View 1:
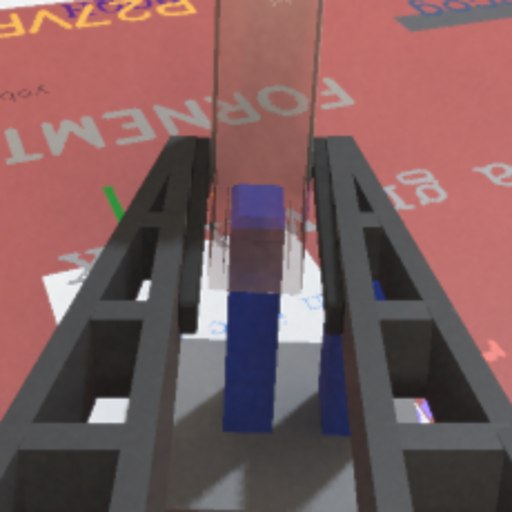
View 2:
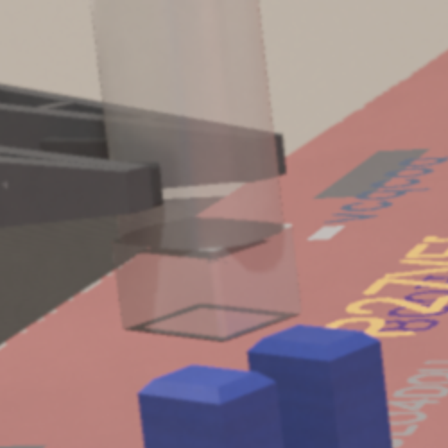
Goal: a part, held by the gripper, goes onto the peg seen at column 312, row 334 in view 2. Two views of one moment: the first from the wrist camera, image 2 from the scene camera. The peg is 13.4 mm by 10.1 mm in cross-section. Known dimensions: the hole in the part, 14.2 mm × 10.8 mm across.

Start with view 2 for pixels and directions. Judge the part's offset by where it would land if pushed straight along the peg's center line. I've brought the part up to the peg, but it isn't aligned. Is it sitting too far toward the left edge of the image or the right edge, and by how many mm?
The left edge, 12.4 mm
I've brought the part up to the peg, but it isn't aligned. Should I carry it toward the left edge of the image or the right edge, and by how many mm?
The right edge, 12.4 mm
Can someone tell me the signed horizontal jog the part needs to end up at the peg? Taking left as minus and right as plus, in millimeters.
+12.4 mm
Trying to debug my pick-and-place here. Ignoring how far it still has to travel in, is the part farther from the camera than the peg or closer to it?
Farther
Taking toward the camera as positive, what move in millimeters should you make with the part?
11.7 mm
